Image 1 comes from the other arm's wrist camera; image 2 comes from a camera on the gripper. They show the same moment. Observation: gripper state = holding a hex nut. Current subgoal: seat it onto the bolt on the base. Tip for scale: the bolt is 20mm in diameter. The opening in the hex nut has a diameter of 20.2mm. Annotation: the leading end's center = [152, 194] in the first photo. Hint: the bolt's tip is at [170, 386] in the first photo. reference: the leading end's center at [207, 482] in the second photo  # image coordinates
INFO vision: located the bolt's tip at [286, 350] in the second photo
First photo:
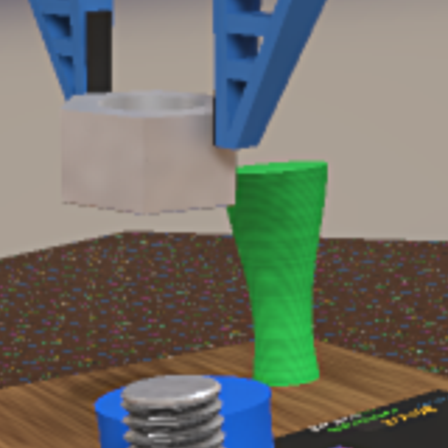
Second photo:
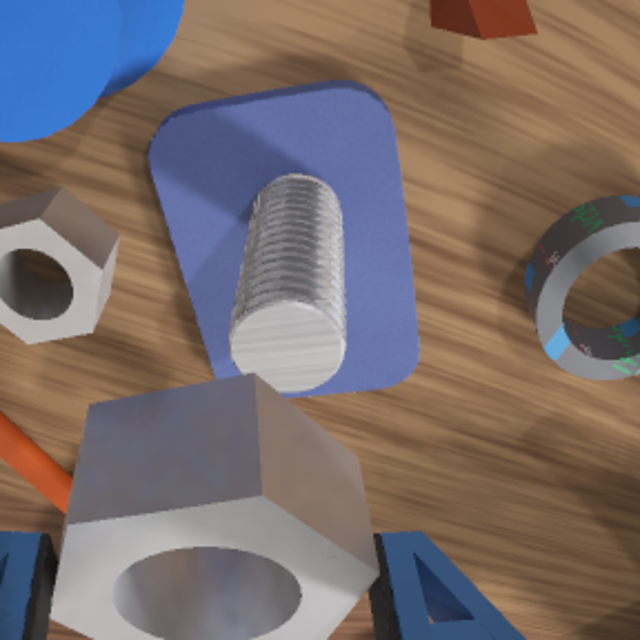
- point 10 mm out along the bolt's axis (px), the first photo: [165, 335]
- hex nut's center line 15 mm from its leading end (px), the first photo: [151, 114]
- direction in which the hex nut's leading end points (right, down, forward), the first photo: [-0.01, 0.92, 0.40]
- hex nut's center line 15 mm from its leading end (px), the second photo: [206, 585]
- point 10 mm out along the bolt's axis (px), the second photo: [282, 390]
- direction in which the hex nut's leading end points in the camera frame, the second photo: [0.00, -0.62, 0.78]
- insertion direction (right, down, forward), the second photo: [0.14, -0.61, 0.78]
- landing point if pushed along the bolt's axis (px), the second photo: [238, 314]
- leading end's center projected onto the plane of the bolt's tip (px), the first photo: [167, 374]

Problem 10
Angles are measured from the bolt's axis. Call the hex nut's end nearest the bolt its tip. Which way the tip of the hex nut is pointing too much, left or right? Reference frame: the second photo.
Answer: It points too much to the left.

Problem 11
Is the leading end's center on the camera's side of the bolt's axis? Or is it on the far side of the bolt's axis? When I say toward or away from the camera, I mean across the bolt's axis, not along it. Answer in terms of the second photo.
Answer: camera's side

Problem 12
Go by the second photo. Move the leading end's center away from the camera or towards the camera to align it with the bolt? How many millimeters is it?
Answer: away, 6 mm

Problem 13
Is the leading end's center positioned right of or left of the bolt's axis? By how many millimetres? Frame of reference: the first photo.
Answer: 0 mm

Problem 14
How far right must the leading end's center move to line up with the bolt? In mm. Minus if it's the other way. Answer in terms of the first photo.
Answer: 0

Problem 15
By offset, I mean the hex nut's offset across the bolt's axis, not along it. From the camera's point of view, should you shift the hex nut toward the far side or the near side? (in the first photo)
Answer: The near side

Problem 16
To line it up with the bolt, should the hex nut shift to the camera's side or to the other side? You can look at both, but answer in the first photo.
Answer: the camera's side

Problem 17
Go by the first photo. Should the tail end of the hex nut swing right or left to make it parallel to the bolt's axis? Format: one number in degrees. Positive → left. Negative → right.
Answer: 5

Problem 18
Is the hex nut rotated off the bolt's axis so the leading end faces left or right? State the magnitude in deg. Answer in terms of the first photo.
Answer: left, 5°
